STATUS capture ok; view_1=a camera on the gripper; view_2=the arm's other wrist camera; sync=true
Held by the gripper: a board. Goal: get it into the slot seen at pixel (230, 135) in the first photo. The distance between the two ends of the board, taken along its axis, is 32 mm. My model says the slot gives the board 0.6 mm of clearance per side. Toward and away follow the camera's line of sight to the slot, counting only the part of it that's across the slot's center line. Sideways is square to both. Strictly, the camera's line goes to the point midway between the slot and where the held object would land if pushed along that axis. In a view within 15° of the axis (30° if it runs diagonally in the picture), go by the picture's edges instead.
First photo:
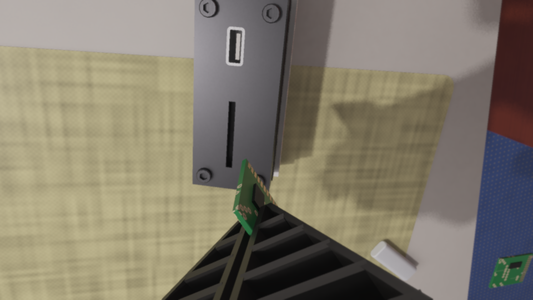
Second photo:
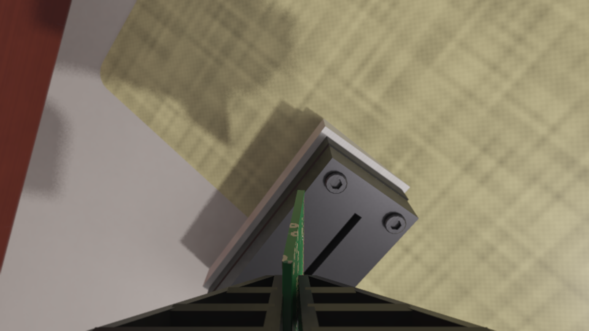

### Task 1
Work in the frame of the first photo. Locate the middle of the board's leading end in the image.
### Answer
[265, 191]
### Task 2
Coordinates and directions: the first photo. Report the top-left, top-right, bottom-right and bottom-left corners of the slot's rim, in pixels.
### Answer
[228, 101], [235, 101], [232, 167], [225, 167]
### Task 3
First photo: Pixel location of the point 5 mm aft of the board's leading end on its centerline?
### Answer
[265, 198]
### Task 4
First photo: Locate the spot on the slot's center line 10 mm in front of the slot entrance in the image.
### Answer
[225, 143]
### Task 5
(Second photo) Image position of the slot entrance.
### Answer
[330, 247]
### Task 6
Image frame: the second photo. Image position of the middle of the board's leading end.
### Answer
[300, 244]
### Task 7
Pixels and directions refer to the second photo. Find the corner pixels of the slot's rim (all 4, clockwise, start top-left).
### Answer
[355, 212], [362, 217], [307, 280], [300, 276]
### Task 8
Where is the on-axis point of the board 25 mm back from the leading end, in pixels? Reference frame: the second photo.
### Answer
[291, 310]
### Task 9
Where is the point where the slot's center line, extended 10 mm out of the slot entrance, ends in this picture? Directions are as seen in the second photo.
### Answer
[332, 265]
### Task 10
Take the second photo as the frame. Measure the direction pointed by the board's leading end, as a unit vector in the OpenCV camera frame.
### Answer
[0.09, -0.26, 0.96]
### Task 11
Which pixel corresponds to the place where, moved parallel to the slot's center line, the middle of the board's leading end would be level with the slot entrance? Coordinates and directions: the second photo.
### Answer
[300, 196]
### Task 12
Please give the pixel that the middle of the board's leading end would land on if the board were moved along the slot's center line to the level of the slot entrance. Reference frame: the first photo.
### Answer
[272, 160]
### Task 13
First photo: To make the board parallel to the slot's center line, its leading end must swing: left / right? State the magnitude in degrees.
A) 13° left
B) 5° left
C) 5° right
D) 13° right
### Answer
C
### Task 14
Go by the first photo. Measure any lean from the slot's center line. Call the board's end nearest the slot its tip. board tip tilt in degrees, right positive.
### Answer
-5
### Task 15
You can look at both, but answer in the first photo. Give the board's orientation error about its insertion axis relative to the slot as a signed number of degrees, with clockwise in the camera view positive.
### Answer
-36°
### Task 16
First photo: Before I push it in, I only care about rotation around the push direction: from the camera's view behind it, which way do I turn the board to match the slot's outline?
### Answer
Clockwise
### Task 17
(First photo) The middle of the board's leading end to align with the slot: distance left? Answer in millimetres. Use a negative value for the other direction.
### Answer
+20.3
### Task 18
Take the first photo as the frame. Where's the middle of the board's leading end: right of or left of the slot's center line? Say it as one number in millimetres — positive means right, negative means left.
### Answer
+20.3
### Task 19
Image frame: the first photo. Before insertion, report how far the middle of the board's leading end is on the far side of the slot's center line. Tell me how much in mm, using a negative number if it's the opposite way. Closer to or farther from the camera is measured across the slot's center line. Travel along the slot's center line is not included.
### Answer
+3.1
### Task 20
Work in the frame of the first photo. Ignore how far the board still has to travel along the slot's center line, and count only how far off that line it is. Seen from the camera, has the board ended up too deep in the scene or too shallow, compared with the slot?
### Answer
Too deep
